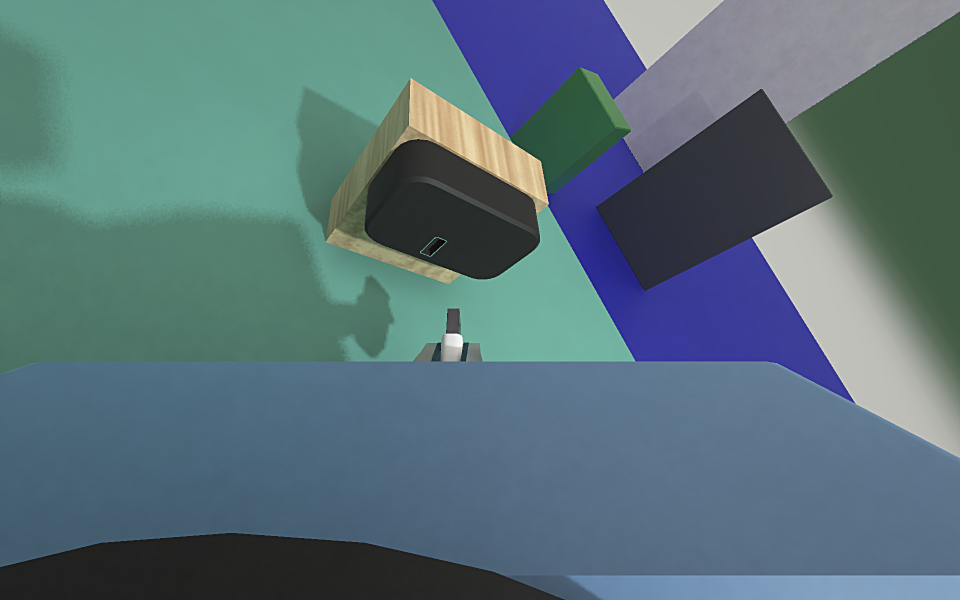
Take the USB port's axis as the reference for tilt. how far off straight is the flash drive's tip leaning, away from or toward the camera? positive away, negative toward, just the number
+5°

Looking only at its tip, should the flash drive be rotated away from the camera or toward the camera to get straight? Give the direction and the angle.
Toward the camera, 5°

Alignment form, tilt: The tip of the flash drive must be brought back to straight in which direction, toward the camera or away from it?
The tip must be brought back 5° toward the camera.

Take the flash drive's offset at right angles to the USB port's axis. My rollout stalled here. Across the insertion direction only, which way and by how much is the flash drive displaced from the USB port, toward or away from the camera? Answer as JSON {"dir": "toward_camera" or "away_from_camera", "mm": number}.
{"dir": "away_from_camera", "mm": 3}

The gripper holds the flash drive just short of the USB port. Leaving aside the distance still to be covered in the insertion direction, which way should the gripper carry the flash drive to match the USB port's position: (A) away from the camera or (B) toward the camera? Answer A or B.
B

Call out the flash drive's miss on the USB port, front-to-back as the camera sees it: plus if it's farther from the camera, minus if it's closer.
+3 mm

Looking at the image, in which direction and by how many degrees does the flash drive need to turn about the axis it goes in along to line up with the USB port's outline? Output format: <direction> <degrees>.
clockwise 38

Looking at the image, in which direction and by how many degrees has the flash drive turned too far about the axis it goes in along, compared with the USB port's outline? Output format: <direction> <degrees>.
counterclockwise 38

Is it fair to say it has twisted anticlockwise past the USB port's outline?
Yes

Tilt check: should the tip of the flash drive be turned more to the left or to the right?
left

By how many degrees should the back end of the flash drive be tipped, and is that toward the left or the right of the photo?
4°, toward the right.

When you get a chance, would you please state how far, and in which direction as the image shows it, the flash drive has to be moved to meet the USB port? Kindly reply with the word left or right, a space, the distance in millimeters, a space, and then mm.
left 8 mm

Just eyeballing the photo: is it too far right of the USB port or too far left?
It's too far right.

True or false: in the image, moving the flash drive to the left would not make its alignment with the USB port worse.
True
